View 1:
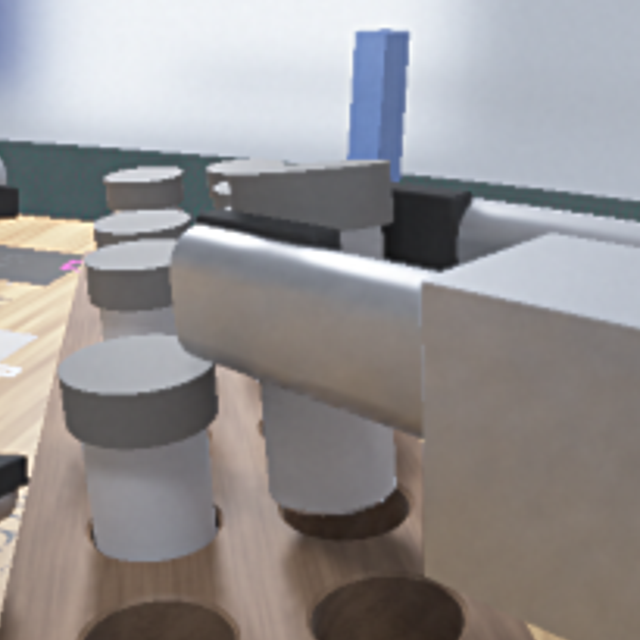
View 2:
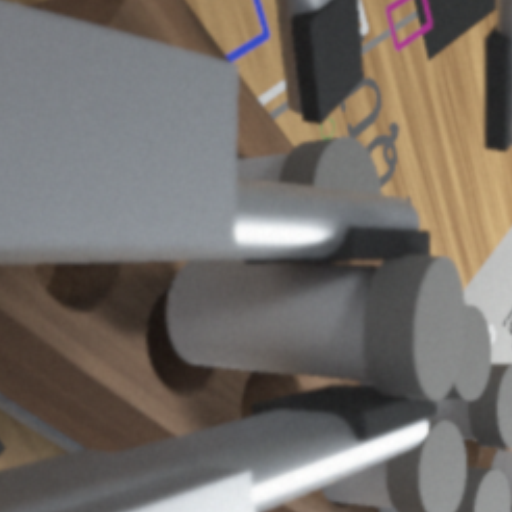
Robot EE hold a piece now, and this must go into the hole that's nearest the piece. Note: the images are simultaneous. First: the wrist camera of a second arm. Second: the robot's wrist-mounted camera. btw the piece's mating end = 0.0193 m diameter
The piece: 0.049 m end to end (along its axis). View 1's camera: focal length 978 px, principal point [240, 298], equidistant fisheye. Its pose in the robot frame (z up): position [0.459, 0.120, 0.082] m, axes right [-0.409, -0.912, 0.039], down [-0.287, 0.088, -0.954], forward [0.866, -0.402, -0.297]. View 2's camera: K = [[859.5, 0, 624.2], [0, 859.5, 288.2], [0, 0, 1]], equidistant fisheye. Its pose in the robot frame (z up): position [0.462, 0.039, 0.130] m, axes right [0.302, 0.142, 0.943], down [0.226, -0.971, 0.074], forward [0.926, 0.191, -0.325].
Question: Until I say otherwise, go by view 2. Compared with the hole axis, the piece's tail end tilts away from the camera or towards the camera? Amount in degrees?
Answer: 7° away
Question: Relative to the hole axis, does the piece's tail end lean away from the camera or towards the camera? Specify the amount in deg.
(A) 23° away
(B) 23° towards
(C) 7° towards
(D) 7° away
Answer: D
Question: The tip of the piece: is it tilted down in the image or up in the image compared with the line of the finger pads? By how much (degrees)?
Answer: 4° up
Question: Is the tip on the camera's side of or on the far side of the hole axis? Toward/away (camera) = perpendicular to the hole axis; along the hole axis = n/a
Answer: camera's side
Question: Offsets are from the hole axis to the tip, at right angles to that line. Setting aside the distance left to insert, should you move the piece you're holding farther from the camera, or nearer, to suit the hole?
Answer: Farther
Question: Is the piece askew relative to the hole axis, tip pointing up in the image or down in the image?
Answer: up
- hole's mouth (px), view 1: [346, 504]
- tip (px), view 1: [332, 492]
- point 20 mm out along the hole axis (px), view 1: [343, 389]
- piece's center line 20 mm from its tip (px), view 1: [324, 365]
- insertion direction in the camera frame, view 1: [0.07, 0.95, 0.31]
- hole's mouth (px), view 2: [187, 338]
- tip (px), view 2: [195, 310]
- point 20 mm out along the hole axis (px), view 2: [265, 340]
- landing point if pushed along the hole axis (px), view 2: [175, 310]
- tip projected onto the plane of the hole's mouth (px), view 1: [333, 523]
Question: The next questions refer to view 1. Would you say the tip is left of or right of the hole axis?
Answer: left
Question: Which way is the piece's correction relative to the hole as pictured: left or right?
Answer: Right
